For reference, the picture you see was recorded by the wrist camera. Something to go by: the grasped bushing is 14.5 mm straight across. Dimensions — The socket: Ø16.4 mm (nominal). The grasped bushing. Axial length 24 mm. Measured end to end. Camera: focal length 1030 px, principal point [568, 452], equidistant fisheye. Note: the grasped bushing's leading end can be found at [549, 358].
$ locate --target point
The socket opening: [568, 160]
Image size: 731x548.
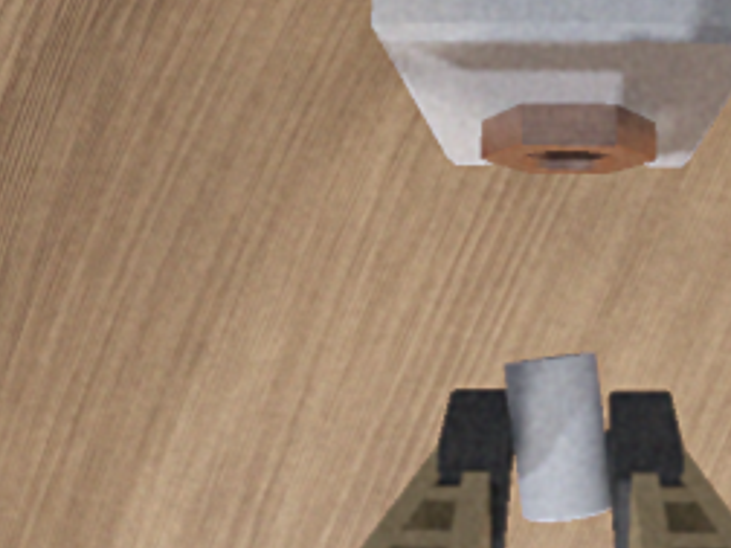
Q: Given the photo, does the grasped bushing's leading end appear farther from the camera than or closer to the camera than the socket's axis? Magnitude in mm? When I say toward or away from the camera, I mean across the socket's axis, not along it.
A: Can't tell exactly from this view: somewhere between 40.0 mm closer and 27.0 mm closer. A closer look or another angle would help.

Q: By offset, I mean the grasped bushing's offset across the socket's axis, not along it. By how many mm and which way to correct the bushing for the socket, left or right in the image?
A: 2.9 mm right

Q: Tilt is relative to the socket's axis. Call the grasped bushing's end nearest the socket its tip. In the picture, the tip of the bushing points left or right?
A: left

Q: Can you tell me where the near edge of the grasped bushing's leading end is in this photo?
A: [549, 360]

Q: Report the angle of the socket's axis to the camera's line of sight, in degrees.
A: 79.1°

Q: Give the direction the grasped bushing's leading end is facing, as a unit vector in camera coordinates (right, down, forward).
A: [-0.12, -0.98, -0.13]

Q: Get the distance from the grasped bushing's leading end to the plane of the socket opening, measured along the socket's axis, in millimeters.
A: 37.2 mm

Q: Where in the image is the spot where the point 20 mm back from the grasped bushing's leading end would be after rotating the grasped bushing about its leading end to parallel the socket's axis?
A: [548, 486]

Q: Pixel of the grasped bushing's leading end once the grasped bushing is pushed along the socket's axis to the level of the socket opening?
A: [551, 121]
